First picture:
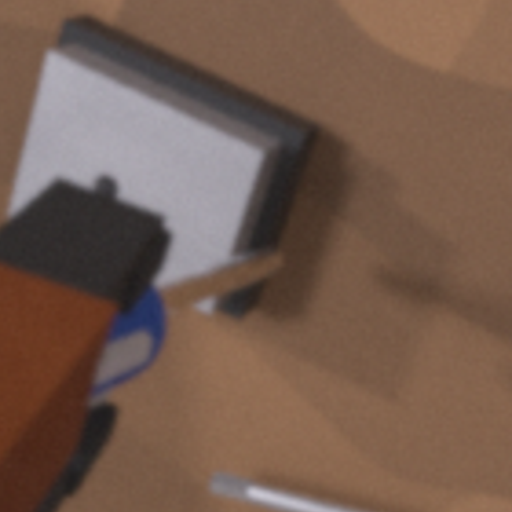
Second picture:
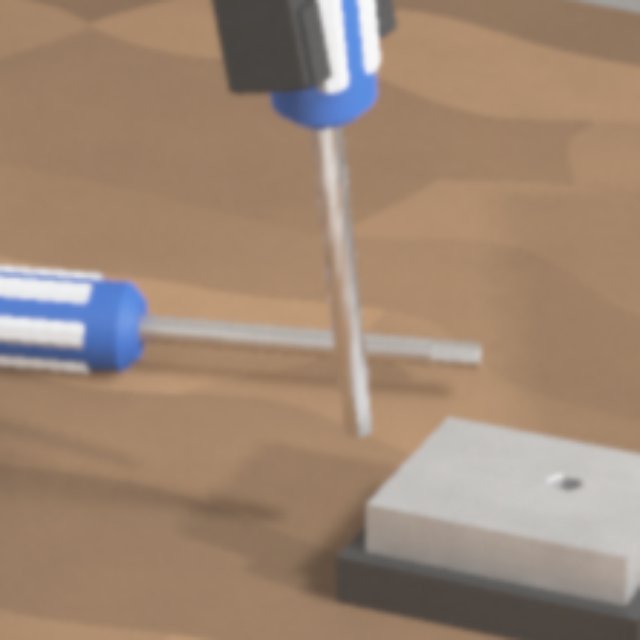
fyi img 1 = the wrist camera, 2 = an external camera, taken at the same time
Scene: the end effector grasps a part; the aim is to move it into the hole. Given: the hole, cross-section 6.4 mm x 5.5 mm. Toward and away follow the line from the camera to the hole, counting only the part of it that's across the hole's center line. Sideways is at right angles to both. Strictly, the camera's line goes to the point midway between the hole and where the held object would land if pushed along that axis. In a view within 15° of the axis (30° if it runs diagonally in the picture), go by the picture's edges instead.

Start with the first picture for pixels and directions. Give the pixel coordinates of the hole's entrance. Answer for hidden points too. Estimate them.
[106, 188]

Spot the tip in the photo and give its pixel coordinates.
[271, 260]

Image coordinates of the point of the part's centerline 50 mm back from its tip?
[173, 294]

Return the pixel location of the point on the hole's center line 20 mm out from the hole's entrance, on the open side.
[51, 214]

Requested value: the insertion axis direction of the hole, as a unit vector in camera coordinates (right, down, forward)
[0.21, -0.31, 0.93]

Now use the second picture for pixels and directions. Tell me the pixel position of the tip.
[357, 430]

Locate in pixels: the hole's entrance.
[566, 482]

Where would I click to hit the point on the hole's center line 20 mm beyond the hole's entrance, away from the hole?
[570, 384]

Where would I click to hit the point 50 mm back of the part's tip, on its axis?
[335, 211]

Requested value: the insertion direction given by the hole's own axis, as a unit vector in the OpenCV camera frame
[-0.05, 0.95, 0.32]

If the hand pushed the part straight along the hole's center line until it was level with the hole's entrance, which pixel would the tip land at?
[357, 450]

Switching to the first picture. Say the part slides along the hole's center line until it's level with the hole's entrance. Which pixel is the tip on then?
[279, 254]

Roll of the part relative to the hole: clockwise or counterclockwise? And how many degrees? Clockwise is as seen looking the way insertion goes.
Hard to tell from this view: probably between 28 degrees clockwise and 4 degrees counterclockwise. I'd look again from closer, or from another side.

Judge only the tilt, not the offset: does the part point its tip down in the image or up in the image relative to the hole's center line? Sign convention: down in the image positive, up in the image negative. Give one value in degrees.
+7

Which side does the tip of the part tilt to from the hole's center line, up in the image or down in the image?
Down

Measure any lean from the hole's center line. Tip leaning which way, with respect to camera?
Away from the camera.

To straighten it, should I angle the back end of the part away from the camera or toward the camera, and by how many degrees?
Away from the camera, 11 degrees

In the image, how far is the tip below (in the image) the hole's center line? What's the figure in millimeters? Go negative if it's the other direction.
+30.5

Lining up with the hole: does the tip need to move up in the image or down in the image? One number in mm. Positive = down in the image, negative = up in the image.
-30.5

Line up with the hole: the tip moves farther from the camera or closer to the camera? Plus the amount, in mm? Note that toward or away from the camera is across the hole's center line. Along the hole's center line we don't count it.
Farther, 27.0 mm

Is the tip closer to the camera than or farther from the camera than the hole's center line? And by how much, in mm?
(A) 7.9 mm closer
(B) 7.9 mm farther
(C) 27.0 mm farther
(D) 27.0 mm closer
D

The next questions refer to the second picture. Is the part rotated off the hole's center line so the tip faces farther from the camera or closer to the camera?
Farther

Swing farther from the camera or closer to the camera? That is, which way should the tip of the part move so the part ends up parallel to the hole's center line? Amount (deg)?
Closer, 13 degrees
